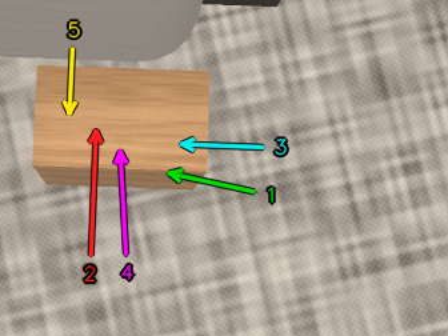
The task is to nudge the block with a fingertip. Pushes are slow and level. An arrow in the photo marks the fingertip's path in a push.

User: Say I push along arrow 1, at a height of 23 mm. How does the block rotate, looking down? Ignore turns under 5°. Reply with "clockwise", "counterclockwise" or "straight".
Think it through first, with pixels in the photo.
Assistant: The push goes from (253, 191) to (169, 173).
In the photo, it goes mostly left.
The center of mass is at (121, 132).
The push's line passes below the center of mass.
Pushing left, below the center of mass, turns it clockwise.
Answer: clockwise
